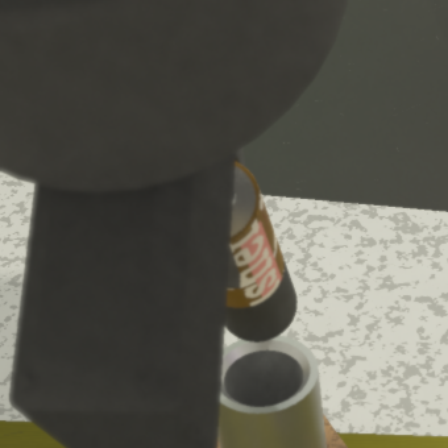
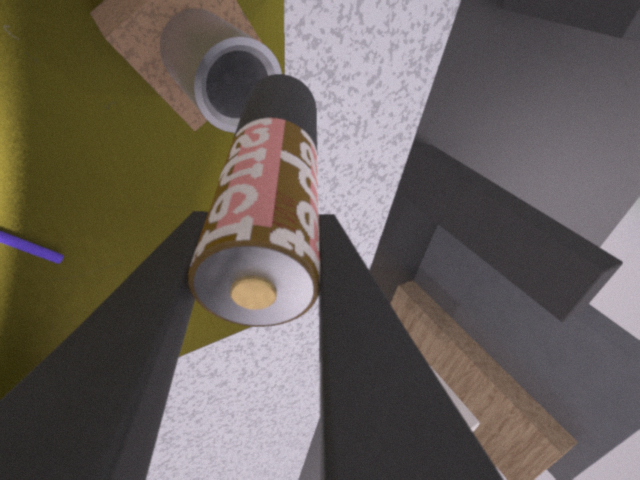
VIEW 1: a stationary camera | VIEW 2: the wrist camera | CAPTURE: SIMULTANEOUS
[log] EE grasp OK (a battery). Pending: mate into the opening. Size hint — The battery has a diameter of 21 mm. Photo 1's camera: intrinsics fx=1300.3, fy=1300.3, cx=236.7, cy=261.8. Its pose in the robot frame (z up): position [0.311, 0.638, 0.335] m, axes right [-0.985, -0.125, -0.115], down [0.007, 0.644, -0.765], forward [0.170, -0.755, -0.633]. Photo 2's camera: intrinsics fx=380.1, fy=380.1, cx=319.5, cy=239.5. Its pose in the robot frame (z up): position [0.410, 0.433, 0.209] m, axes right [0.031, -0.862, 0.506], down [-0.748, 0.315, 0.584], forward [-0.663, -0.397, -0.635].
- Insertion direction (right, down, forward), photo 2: [-0.51, -0.58, 0.64]
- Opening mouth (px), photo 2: [240, 88]
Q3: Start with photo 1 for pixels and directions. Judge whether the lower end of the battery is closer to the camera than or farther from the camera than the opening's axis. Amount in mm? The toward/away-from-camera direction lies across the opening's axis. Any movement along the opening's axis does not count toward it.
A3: Farther, 4.4 mm
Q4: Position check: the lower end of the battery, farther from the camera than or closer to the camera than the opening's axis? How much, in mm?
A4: Farther, 4.4 mm
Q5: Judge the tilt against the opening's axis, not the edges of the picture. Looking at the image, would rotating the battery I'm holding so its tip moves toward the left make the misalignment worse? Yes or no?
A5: No
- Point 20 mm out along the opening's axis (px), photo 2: [266, 110]
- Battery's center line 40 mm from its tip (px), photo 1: [234, 250]
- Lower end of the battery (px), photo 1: [258, 304]
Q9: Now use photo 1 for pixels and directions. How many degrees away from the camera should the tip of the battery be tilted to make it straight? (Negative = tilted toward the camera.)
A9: -29°
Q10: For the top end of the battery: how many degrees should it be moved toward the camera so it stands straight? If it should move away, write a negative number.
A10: -29°
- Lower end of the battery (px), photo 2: [281, 109]
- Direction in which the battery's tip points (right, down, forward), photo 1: [0.16, 0.35, 0.93]
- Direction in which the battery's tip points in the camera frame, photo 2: [-0.01, -0.67, 0.74]
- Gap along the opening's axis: 20.7 mm
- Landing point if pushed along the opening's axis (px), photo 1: [265, 360]
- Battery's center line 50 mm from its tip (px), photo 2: [265, 213]
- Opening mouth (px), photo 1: [262, 372]
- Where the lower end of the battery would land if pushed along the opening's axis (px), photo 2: [254, 87]
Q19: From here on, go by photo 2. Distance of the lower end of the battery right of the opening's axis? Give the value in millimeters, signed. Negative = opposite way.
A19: 4.6
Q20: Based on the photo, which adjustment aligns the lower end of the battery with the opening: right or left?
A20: Left
